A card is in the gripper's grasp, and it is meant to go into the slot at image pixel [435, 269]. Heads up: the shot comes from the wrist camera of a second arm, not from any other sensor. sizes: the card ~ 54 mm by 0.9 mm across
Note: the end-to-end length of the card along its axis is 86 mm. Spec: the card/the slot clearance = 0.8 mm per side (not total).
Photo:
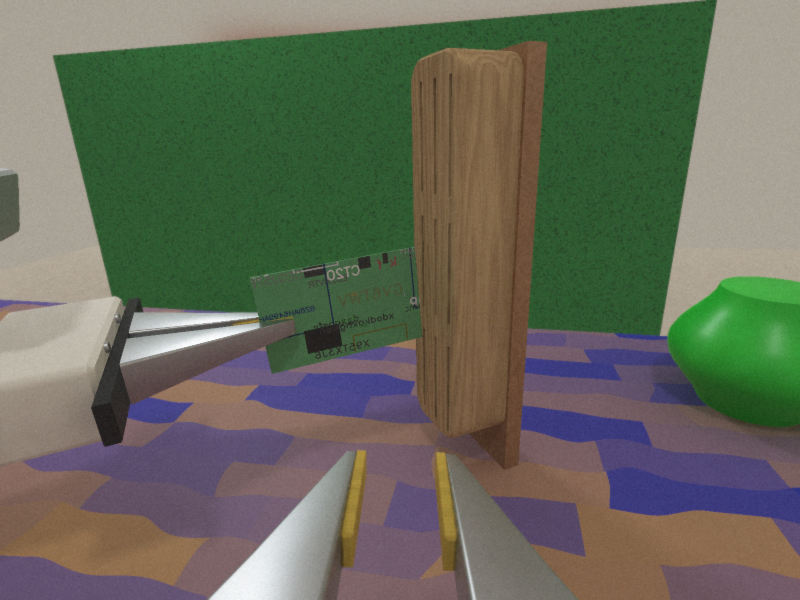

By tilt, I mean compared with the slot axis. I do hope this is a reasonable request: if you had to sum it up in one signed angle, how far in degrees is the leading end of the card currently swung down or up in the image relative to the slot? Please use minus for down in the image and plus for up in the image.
+3°
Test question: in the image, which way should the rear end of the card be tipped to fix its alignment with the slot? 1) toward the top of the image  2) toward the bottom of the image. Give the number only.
1
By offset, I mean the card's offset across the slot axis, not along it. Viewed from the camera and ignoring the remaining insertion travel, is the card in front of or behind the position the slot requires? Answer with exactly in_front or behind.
behind
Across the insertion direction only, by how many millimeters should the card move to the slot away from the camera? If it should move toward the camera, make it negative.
-5 mm
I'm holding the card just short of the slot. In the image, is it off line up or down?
down
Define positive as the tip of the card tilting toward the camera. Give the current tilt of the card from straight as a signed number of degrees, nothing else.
6
